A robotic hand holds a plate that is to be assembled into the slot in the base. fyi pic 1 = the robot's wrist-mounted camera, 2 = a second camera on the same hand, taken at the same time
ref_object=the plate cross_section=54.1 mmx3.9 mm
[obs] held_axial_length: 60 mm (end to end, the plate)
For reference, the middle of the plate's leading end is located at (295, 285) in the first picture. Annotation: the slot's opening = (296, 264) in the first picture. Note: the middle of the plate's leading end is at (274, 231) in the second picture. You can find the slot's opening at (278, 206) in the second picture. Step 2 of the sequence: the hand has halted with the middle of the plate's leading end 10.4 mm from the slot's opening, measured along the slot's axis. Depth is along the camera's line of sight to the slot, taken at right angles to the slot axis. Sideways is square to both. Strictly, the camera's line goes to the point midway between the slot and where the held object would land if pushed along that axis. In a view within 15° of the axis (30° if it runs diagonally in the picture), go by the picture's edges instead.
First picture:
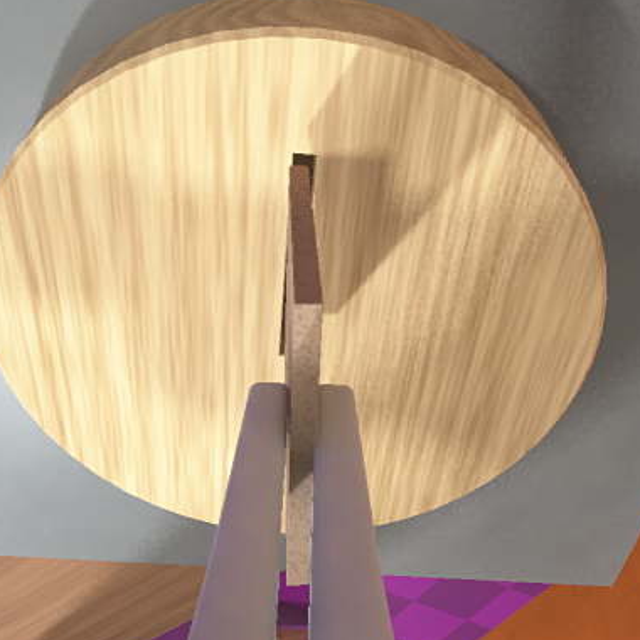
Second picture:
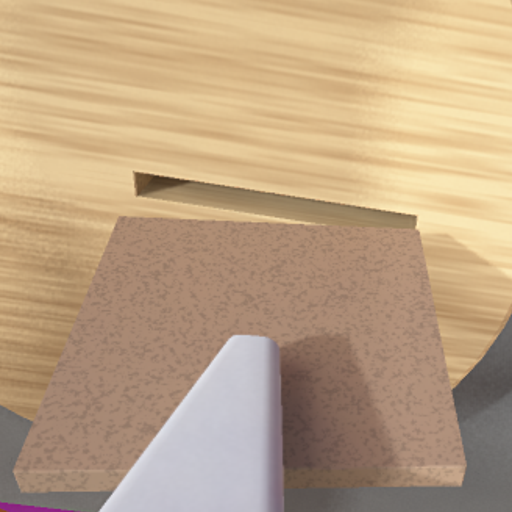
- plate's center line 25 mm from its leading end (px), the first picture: (297, 343)
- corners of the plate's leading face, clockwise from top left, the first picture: (288, 165), (308, 166), (300, 387), (284, 387)
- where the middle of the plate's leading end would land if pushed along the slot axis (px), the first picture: (296, 259)
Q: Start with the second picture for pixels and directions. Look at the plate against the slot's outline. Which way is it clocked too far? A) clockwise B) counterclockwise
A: B
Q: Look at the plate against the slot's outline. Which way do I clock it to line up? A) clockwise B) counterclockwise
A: A
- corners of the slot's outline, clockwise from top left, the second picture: (134, 172), (417, 216), (414, 239), (136, 196)
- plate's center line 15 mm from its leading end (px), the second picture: (270, 277)
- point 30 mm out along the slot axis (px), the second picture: (243, 285)
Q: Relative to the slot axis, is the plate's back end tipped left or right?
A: right
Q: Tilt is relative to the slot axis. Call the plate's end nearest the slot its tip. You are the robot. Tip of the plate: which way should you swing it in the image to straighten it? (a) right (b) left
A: a
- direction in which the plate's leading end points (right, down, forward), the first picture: [-0.07, -0.49, 0.87]
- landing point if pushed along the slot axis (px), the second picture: (284, 207)
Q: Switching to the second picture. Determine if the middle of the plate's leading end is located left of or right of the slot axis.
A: right
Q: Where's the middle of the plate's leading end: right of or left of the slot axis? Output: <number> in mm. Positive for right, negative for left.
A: 1.2
